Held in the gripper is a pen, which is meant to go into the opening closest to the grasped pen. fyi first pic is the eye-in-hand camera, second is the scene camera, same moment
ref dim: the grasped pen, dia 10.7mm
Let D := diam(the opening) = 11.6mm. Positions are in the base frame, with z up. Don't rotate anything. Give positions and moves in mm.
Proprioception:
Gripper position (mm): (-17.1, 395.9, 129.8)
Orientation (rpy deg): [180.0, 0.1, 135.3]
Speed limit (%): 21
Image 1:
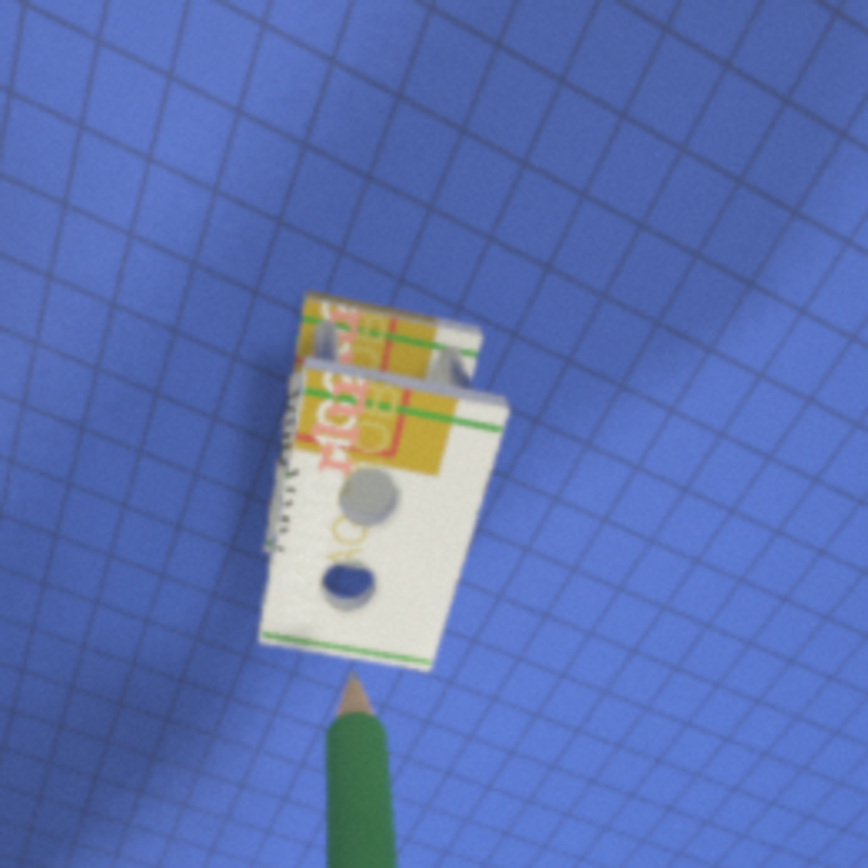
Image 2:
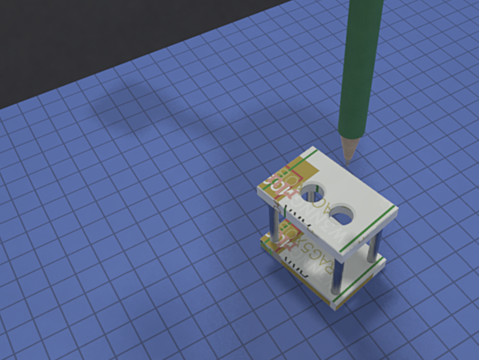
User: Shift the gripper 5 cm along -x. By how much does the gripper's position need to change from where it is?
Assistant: (-50.0, 0.0, 0.0)
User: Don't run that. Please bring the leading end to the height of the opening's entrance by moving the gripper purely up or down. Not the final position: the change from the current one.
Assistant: (0.0, 0.0, -33.3)
